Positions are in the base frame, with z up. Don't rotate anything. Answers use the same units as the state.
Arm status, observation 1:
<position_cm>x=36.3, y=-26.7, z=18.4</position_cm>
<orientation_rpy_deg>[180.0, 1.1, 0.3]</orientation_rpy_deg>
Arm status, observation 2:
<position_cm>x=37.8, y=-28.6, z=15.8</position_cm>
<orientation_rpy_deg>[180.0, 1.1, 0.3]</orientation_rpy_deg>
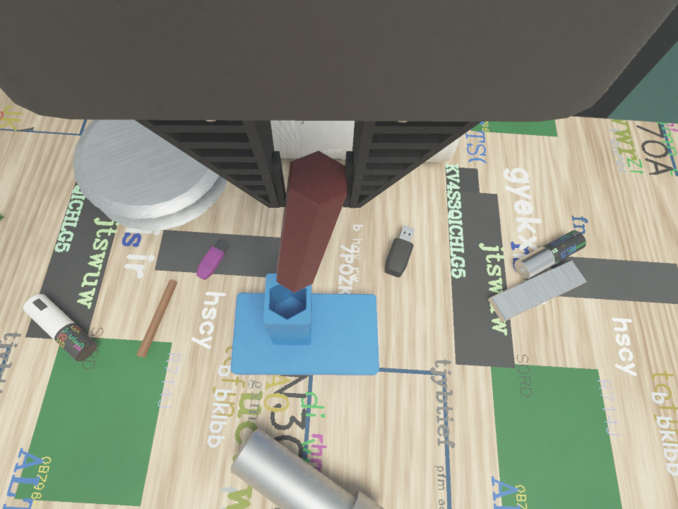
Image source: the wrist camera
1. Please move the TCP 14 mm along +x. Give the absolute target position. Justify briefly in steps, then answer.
Now at x=37.8, y=-28.6, z=15.8
Move by x=1.4, y=0.0, z=0.0
x: 37.8 + 1.4 = 39.2
y: -28.6 + 0.0 = -28.6
z: 15.8 + 0.0 = 15.8
Answer: x=39.2, y=-28.6, z=15.8
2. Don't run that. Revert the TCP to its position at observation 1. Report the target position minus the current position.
x=-1.5, y=1.9, z=2.6
